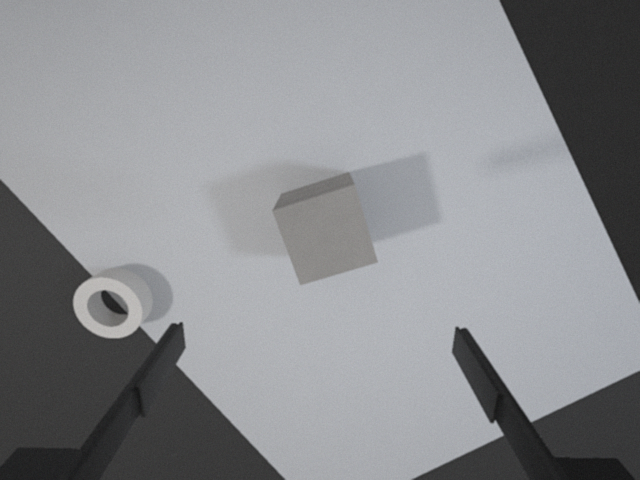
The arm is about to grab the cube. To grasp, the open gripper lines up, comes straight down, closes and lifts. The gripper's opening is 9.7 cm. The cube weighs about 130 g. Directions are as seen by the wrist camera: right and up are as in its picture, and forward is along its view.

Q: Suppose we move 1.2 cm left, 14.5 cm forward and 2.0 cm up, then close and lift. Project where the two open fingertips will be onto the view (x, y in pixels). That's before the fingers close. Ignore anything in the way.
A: (238, 259) and (368, 261)

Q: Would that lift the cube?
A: No.
